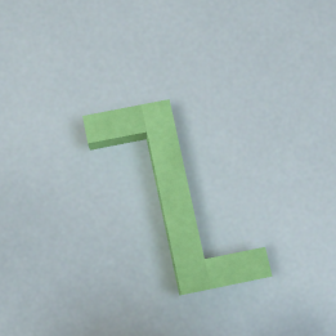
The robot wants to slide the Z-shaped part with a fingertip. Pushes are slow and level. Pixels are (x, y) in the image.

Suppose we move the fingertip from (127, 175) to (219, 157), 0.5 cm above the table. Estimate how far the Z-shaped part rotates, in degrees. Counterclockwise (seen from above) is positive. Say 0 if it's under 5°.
-35
